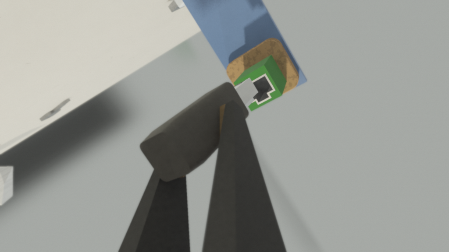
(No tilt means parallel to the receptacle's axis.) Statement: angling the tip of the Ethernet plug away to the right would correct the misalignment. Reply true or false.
false
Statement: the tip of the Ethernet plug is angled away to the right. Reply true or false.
true
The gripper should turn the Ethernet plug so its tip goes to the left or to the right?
So the tip goes to the left.
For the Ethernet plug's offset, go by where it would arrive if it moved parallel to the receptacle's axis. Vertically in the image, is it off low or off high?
High
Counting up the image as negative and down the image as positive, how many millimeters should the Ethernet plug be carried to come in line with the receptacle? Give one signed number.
+4.6 mm
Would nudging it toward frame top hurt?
Yes
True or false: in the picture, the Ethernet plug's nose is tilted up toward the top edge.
True
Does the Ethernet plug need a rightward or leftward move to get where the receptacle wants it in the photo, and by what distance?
Rightward, 2.9 mm
